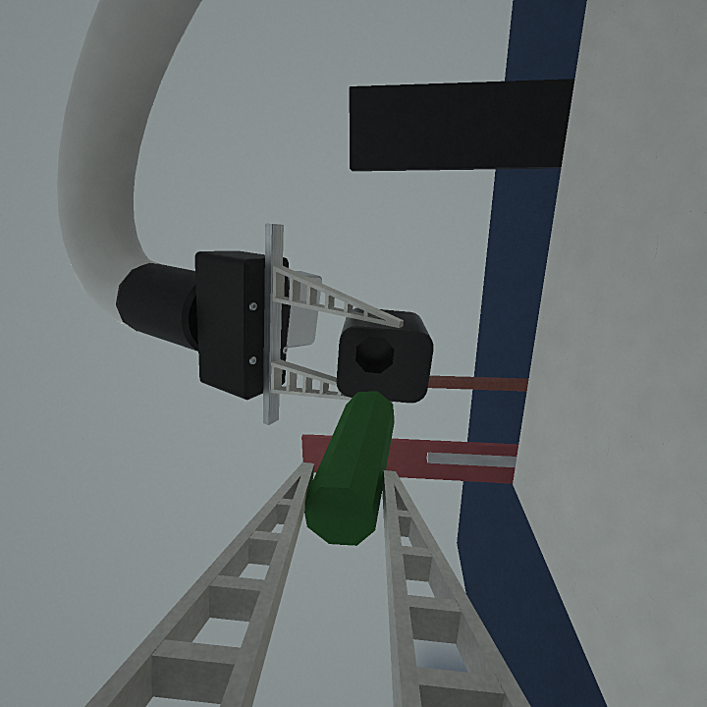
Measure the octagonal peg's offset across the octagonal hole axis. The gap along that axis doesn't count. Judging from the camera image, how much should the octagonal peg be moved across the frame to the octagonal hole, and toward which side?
2 mm toward the right

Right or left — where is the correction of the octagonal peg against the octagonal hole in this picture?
Right

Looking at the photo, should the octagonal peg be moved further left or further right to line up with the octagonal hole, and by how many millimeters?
Further right, 2 mm

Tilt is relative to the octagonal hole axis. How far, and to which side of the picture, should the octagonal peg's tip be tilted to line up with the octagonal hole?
8° to the left

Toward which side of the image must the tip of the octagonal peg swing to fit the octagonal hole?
Left

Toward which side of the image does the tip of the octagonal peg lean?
Right

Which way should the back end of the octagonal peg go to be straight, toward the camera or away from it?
Toward the camera, by 3°.

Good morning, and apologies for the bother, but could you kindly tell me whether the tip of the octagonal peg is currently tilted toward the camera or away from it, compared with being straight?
Toward

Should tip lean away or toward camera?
away
